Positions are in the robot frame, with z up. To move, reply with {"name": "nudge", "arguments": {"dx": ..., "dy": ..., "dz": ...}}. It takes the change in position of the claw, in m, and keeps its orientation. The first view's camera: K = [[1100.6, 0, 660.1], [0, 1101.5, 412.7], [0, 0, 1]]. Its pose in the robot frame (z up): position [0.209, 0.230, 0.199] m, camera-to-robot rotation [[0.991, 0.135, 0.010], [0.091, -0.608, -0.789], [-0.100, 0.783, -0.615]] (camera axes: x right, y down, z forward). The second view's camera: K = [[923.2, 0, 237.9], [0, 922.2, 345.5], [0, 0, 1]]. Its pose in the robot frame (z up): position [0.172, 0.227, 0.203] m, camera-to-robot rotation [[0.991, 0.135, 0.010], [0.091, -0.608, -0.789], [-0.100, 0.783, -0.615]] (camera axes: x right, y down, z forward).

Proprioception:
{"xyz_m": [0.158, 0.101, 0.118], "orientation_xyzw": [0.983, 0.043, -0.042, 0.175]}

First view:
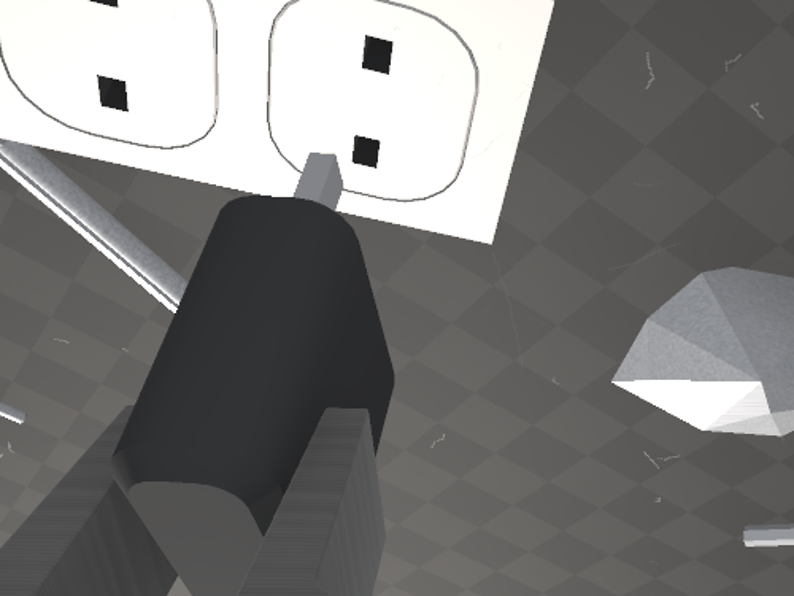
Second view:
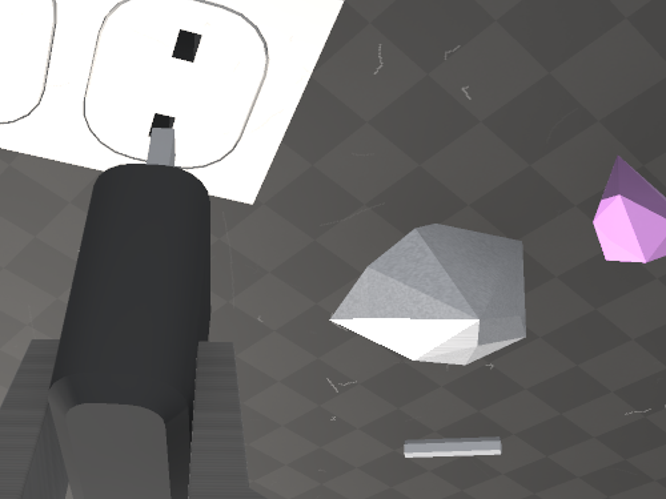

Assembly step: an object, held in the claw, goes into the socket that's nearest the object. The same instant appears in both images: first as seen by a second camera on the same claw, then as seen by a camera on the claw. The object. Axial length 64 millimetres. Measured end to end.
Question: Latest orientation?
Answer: [0.983, 0.043, -0.042, 0.175]

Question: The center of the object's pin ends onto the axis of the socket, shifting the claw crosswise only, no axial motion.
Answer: {"name": "nudge", "arguments": {"dx": 0.000, "dy": 0.000, "dz": 0.000}}
